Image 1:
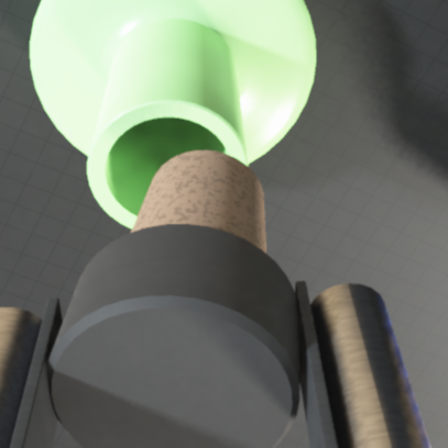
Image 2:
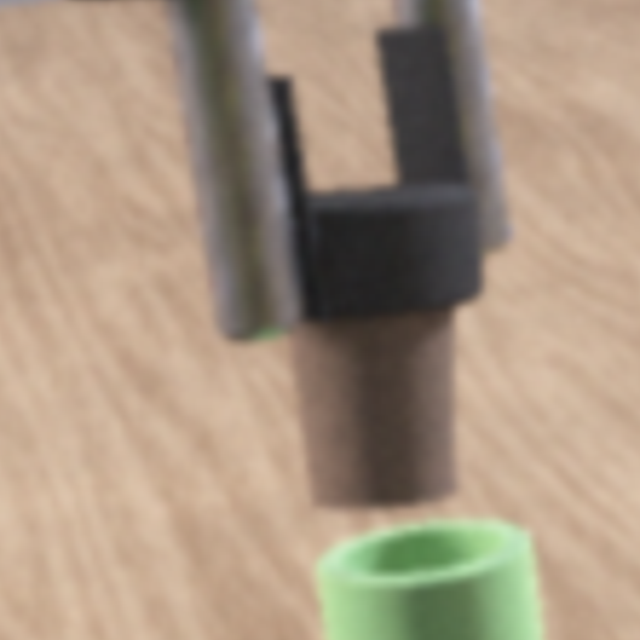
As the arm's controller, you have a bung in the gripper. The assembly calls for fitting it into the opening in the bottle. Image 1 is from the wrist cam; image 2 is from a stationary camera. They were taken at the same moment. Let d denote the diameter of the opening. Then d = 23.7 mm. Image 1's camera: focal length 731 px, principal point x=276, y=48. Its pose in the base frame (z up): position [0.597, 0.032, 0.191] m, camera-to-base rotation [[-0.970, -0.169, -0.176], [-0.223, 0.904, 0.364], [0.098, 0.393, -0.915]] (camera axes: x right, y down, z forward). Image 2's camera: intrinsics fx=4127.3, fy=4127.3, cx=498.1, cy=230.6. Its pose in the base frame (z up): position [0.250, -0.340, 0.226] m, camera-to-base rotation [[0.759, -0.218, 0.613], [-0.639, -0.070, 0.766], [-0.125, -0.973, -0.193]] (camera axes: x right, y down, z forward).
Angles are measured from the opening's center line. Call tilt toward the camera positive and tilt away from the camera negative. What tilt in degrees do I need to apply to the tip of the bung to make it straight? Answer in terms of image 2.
-5.5°
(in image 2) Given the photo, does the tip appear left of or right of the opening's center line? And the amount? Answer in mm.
left, 4 mm
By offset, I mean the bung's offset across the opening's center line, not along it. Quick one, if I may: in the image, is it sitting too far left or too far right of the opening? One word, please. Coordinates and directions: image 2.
left
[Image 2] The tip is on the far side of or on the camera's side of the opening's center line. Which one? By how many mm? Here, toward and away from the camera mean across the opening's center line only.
camera's side, 6 mm
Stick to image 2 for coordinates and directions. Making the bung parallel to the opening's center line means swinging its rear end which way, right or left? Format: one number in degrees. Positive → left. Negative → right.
3.5
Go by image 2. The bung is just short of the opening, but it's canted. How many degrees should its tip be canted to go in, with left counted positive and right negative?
-3.5°
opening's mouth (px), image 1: x=168, y=171
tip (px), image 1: x=206, y=198
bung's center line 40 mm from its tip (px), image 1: x=174, y=384
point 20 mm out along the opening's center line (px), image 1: x=164, y=238
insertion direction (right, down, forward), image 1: [-0.10, -0.39, 0.91]
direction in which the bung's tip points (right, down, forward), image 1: [0.02, -0.41, 0.91]
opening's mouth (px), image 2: x=423, y=550
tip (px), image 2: x=383, y=498
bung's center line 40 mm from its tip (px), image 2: x=363, y=212
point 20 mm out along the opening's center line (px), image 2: x=404, y=413
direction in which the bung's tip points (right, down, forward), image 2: [0.07, 0.99, 0.09]
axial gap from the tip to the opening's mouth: 10 mm
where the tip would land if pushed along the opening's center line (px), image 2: x=393, y=565
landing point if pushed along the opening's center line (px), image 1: x=206, y=169
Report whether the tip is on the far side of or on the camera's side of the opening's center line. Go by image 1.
camera's side
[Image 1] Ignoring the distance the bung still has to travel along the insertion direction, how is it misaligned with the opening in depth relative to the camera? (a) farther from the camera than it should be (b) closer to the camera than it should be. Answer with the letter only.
b
